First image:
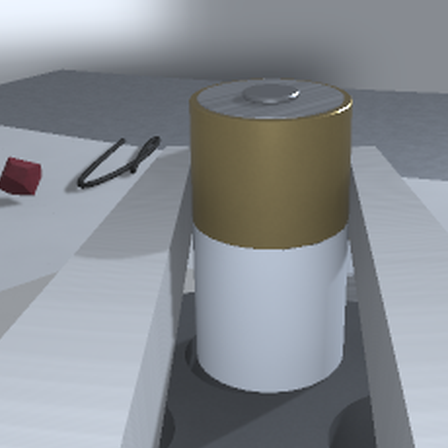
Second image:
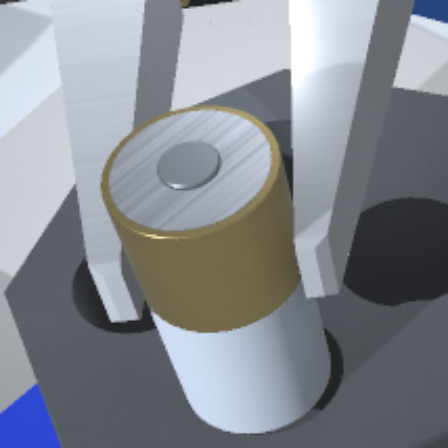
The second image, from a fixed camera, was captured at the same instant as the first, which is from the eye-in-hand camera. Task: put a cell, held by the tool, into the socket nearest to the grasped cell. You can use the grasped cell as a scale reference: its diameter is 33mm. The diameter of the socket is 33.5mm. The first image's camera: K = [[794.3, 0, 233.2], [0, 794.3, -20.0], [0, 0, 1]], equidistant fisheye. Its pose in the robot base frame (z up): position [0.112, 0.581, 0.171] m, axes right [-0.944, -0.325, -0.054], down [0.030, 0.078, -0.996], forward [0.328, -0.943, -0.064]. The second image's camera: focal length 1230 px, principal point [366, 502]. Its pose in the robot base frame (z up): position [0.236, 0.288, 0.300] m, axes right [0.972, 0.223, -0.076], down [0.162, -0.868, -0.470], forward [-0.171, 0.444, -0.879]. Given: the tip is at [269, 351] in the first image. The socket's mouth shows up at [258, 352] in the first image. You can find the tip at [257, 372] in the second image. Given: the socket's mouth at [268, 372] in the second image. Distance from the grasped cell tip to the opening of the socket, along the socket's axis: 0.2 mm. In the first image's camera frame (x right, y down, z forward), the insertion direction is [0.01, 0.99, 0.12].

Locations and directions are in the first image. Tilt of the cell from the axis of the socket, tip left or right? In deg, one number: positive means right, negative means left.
0

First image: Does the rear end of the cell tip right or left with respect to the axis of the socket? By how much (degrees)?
0 deg

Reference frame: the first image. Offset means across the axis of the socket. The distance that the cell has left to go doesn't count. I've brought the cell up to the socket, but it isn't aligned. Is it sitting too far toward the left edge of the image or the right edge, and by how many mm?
The right edge, 2.5 mm

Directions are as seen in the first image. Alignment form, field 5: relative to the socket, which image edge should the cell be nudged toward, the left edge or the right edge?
Left edge
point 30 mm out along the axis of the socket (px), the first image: [259, 236]
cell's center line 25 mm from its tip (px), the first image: [270, 256]
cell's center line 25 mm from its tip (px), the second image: [233, 299]
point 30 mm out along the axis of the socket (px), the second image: [239, 282]
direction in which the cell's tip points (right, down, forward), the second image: [0.12, 0.51, 0.85]
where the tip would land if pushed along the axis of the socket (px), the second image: [257, 373]
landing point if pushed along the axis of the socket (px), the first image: [269, 352]

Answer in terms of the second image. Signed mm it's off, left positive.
2.4 mm

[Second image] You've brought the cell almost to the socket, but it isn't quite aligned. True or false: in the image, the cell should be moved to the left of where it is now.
False
